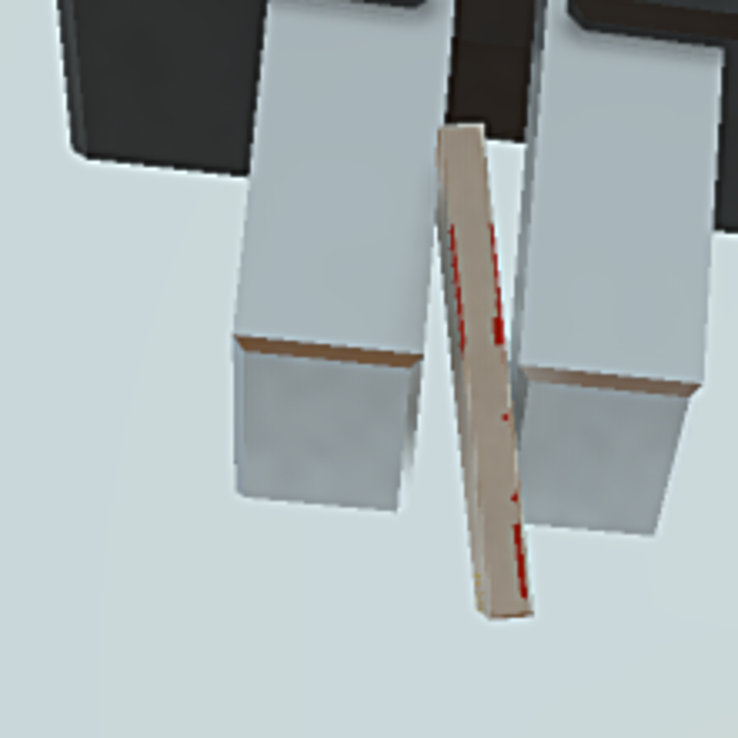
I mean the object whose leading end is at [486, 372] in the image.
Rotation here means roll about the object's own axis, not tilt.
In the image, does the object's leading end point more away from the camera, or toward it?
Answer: Toward

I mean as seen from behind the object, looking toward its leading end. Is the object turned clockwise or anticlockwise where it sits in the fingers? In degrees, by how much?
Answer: 11° clockwise

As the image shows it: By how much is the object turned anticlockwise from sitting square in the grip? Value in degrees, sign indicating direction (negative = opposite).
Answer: +11

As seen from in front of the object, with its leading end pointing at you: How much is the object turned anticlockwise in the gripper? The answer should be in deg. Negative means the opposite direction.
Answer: +11
